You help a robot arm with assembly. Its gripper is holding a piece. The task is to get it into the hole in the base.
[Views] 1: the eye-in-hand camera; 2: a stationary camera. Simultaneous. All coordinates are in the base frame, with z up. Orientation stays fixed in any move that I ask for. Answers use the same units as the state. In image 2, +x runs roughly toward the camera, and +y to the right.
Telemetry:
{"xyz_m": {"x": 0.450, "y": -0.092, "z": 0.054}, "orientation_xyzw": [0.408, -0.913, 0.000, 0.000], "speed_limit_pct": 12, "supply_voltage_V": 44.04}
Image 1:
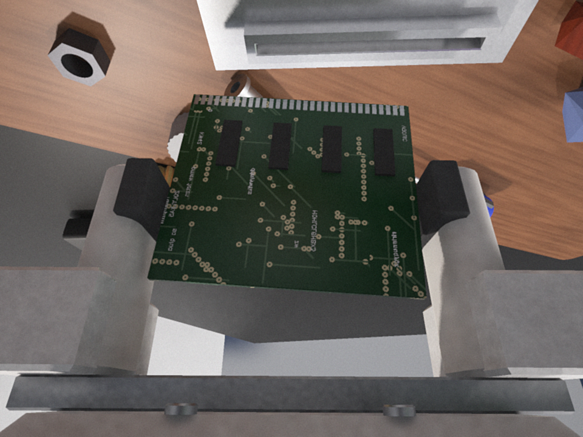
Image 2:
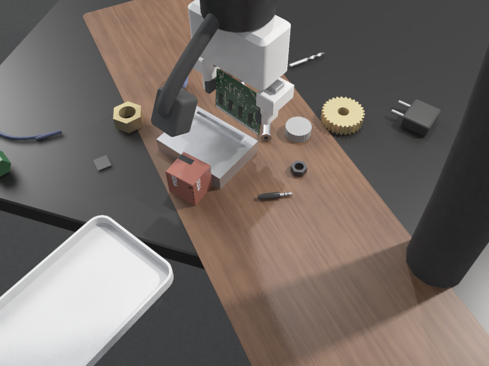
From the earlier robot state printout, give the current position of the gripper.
{"x": 0.450, "y": -0.092, "z": 0.054}
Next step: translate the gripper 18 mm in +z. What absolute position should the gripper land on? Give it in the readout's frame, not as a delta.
{"x": 0.450, "y": -0.092, "z": 0.072}
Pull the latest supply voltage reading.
44.04 V
